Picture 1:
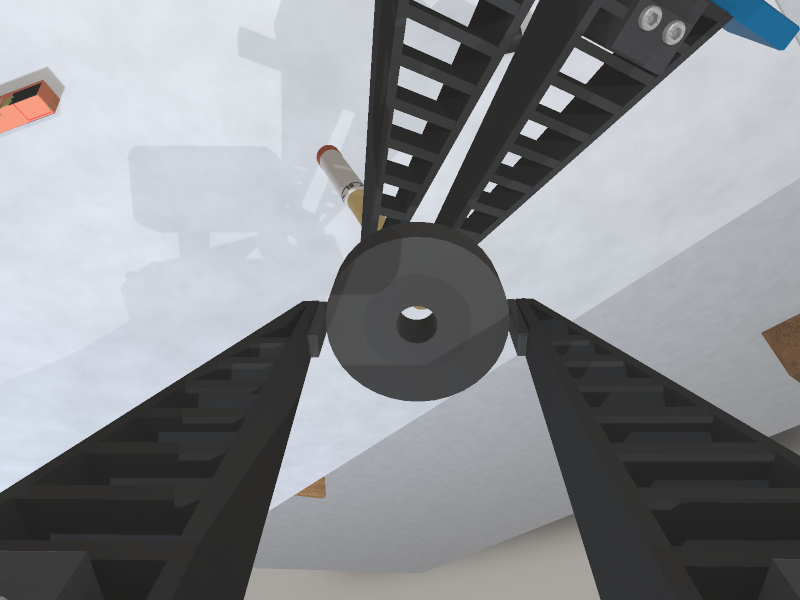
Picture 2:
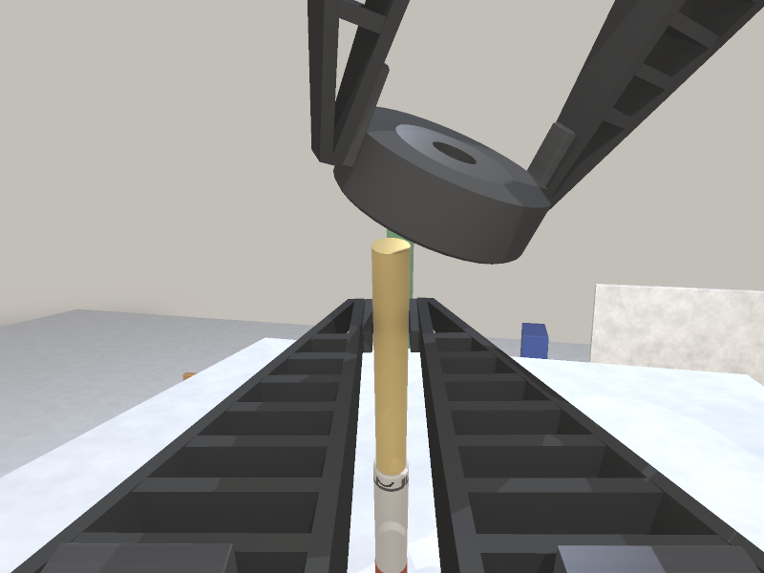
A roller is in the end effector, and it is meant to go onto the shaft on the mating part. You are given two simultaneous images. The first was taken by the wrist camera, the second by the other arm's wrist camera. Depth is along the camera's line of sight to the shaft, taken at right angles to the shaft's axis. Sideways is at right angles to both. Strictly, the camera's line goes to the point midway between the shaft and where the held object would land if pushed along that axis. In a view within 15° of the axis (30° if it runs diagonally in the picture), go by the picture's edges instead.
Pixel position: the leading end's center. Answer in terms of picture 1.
(416, 302)
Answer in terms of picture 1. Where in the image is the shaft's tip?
(425, 296)
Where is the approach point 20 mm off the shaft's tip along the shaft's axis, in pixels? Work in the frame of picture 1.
(456, 341)
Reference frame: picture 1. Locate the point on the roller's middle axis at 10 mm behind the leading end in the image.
(416, 321)
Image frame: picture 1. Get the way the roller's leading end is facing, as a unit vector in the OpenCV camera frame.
[0.04, -0.42, 0.91]
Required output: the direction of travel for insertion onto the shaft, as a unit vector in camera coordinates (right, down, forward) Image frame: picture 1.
[-0.31, -0.53, 0.79]
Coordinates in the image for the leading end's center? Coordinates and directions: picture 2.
(428, 208)
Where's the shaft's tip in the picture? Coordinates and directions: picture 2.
(390, 245)
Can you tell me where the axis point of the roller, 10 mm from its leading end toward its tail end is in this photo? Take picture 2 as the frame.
(450, 161)
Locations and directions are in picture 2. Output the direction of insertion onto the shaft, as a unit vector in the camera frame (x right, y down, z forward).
[0.02, 0.87, 0.50]
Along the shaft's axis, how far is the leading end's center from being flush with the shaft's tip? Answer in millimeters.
9.2 mm
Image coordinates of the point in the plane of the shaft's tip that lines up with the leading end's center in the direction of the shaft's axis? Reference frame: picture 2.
(426, 250)
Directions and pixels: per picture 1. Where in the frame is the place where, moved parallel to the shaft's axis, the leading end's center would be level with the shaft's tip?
(403, 283)
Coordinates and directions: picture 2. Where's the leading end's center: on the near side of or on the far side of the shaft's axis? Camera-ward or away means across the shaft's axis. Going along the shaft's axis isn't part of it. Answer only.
near side
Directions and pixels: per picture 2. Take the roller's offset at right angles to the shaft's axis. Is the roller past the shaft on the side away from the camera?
No
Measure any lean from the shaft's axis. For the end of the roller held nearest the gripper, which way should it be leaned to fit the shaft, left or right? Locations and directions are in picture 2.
left
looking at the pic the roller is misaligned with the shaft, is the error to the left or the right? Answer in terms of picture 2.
to the right
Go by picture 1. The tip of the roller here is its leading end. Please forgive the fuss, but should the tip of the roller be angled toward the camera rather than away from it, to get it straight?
Yes
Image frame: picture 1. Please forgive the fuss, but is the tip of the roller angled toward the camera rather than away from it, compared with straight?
No
